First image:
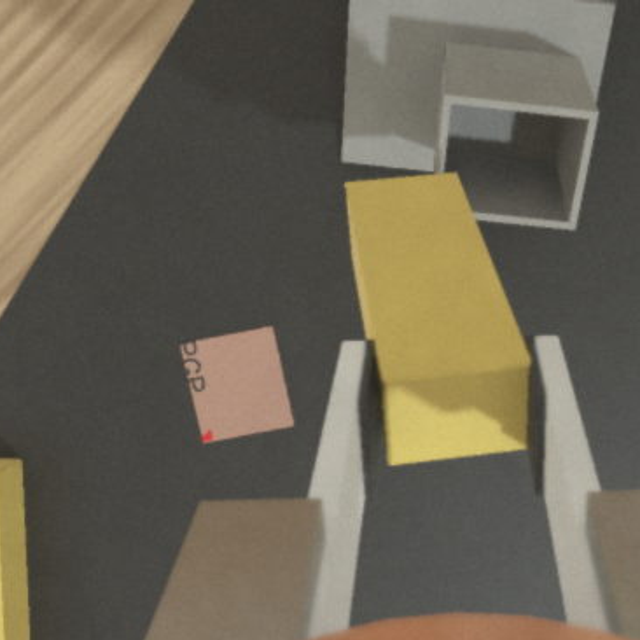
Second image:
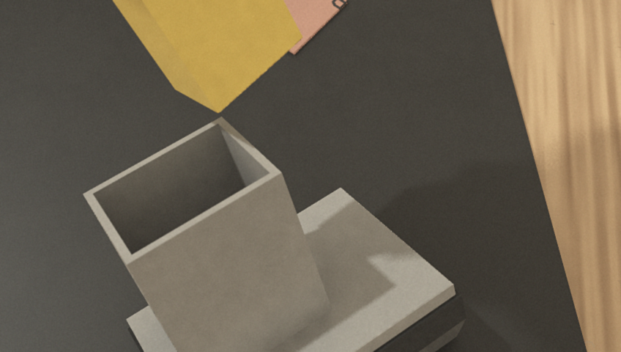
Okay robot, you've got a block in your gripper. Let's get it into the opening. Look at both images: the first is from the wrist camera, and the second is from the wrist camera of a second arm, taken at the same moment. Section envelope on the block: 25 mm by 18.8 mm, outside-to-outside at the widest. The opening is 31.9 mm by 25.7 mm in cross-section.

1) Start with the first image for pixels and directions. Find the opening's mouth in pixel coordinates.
(512, 165)
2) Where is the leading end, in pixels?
(402, 214)
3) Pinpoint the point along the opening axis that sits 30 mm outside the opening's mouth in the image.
(518, 218)
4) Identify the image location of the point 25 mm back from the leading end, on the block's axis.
(417, 268)
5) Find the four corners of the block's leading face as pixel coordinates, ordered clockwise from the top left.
(347, 183), (453, 174), (454, 244), (354, 253)
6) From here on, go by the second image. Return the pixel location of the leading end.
(238, 65)
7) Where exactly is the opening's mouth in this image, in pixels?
(178, 183)
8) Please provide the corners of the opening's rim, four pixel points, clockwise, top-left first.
(92, 193), (218, 123), (270, 173), (131, 254)
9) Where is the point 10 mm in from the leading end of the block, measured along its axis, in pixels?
(216, 30)
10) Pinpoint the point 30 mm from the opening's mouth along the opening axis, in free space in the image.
(121, 65)
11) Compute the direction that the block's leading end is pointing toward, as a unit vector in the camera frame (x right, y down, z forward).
[0.40, 0.66, 0.64]
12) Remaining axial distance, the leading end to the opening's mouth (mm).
12.4 mm
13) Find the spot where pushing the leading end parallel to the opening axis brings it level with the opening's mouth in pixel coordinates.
(255, 110)
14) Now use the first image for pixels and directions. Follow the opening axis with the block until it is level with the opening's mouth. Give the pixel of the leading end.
(405, 193)
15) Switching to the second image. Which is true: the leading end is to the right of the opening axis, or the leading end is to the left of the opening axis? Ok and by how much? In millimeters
21.8 mm right
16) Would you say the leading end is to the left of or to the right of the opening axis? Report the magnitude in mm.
21.8 mm right
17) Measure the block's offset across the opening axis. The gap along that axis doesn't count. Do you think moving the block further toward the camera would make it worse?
No
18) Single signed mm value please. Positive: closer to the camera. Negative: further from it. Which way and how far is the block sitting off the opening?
-14.9
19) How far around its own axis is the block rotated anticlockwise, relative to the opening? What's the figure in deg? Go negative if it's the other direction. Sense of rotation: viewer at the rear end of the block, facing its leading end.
8
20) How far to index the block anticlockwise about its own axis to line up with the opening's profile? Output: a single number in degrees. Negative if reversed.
-8
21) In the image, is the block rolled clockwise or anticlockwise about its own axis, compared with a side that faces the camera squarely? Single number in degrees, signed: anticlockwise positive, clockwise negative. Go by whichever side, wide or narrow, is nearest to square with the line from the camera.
19
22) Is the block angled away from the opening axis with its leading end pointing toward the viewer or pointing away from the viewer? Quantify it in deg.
1° away
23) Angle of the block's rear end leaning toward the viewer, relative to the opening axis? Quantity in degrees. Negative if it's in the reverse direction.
1
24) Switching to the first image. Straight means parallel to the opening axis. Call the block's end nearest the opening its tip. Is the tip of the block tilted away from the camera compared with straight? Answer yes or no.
no
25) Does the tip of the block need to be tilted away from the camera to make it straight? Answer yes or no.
yes
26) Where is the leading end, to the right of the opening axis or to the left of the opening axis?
left
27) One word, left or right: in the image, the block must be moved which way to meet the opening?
right
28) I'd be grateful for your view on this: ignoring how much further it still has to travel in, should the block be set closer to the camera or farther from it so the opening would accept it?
closer
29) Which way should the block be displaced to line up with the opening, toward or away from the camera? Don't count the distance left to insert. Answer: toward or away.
toward
